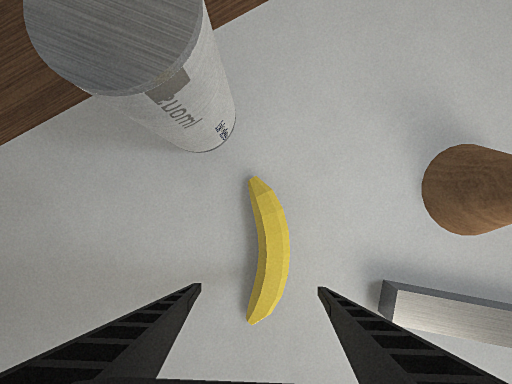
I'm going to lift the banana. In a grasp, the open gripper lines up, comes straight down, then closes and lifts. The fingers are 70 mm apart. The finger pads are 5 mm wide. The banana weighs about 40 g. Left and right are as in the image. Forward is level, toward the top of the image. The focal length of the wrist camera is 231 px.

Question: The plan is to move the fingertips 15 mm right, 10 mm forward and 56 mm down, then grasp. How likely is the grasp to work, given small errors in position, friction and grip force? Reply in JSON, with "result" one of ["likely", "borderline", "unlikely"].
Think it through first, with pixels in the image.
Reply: Open fingertips: (235, 249) and (318, 251)
Their height above the table: 8 mm
Way in: clear.
The fingers overlap it by 14 mm from their tips.
Width at the pads: 26 mm
Once gripped, the pads press on it head-on.
Weight: about 40 g
Center of mass: (268, 251), 5 mm horizontally from the middle of where it's gripped
The pads can hold that.
Answer: {"result": "likely"}
